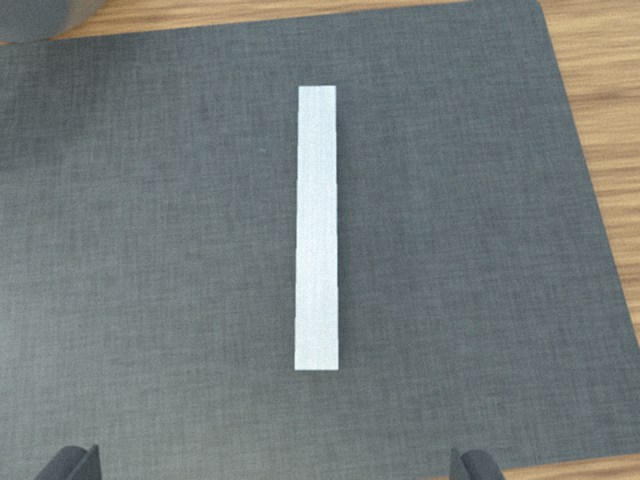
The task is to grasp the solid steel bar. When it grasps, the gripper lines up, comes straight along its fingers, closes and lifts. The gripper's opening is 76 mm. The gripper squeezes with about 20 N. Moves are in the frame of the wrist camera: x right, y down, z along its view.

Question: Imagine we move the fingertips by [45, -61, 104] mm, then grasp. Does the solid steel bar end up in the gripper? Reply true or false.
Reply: false
